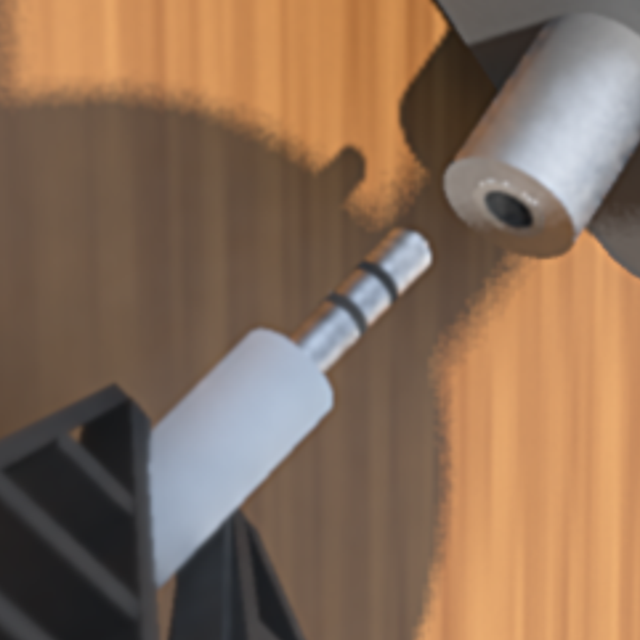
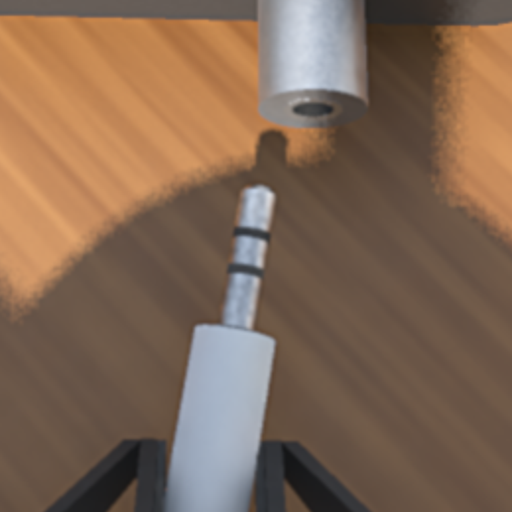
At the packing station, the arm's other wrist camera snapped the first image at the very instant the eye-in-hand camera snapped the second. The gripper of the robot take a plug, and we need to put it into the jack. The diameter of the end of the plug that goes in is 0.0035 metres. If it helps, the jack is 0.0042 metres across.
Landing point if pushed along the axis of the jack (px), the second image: (259,109)
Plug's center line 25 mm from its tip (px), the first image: (182,480)

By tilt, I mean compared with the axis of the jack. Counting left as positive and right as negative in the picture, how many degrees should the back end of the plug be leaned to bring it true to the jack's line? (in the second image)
-9°

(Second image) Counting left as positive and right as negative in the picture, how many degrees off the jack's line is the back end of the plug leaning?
9°
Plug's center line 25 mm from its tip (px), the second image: (214,458)
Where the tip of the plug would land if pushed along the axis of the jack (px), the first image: (471,159)

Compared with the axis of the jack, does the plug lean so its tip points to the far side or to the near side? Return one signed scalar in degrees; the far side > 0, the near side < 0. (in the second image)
-2
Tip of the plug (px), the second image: (259,189)
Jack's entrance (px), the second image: (312,109)
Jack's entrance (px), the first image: (508,209)
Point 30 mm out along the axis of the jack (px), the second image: (318,424)
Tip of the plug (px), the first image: (414,243)

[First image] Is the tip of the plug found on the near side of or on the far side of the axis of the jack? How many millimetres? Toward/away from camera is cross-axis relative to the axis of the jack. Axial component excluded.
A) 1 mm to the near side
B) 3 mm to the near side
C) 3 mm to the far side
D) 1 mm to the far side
B

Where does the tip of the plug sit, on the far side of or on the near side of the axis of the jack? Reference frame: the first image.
Near side

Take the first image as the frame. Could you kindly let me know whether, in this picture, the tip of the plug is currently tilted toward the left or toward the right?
The tip is tilted toward the right.

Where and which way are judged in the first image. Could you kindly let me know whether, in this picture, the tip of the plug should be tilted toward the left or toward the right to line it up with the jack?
The tip should be tilted toward the left.
